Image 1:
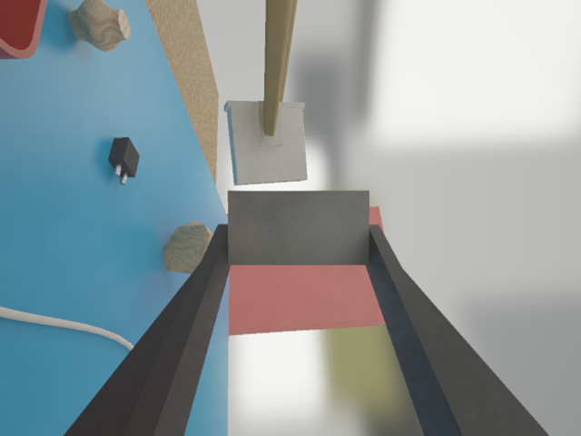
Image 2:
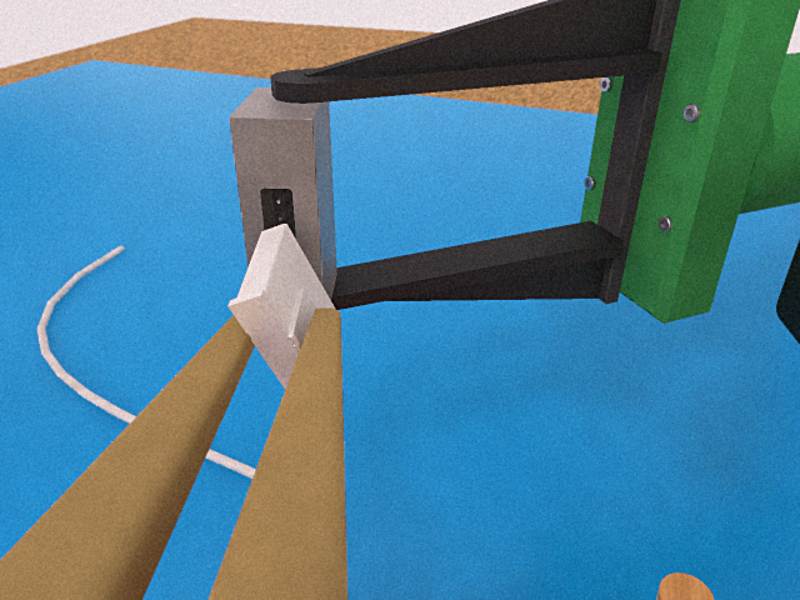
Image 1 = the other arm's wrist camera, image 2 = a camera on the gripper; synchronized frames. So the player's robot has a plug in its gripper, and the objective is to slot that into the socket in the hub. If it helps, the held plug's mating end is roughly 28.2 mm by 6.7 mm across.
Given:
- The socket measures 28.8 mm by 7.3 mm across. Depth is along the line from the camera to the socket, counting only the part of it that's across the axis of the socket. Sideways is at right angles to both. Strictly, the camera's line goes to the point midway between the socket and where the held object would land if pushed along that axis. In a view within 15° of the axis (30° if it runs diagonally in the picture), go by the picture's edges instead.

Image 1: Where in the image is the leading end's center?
(271, 183)

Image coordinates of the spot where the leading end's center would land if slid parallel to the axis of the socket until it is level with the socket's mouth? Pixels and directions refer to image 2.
(303, 269)

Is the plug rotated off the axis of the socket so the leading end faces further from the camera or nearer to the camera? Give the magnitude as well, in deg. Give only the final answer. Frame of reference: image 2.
4° nearer

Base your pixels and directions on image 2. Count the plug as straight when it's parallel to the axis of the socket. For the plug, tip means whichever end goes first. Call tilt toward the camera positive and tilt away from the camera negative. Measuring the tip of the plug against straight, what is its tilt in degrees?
+4°

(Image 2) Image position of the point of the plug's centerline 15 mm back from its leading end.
(292, 313)

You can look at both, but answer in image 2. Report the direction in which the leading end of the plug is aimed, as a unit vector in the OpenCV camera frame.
[0.01, -0.58, 0.81]

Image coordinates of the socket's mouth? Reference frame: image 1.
(287, 190)

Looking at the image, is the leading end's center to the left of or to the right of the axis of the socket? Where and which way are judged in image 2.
right

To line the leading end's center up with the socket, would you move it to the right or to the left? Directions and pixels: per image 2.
left

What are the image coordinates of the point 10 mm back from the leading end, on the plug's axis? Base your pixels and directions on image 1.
(269, 156)

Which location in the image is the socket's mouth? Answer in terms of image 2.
(281, 246)

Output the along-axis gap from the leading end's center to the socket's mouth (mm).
2.9

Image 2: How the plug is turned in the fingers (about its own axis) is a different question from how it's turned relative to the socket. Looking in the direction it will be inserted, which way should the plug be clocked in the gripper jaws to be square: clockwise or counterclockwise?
Clockwise

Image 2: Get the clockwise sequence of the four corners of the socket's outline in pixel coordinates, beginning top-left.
(259, 188), (292, 188), (301, 298), (271, 298)

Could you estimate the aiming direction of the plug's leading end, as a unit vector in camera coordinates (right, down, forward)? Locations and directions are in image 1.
[0.09, 0.99, 0.07]

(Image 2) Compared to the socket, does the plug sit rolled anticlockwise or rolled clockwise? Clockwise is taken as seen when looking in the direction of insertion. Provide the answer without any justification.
anticlockwise

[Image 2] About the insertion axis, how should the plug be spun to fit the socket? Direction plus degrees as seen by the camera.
CW 22°

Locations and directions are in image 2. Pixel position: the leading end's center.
(301, 275)

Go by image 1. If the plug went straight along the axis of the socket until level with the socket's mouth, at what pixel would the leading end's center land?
(271, 190)

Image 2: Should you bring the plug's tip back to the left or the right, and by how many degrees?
The right, 2°

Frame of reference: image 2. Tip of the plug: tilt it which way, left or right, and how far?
2° to the right

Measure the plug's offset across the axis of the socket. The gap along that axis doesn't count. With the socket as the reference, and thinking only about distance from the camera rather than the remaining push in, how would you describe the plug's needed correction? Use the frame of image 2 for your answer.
Closer to the camera

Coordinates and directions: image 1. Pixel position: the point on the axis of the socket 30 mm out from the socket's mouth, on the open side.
(287, 114)

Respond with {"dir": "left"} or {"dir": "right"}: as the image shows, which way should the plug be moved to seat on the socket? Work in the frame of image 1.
{"dir": "right"}

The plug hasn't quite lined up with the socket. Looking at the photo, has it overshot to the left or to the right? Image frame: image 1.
It has overshot to the left.
